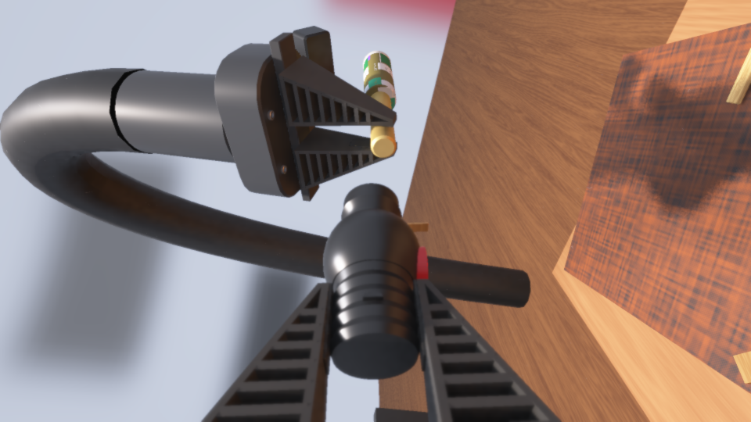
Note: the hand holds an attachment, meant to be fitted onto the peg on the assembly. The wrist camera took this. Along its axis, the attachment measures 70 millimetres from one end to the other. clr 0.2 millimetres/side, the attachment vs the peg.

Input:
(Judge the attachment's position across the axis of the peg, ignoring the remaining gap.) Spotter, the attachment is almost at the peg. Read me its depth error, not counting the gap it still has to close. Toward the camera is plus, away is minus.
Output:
+3.2 mm

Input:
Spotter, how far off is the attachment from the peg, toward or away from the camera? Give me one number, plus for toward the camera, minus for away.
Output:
+3.2 mm

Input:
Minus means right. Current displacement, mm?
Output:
7.2 mm

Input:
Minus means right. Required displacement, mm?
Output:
-7.2 mm
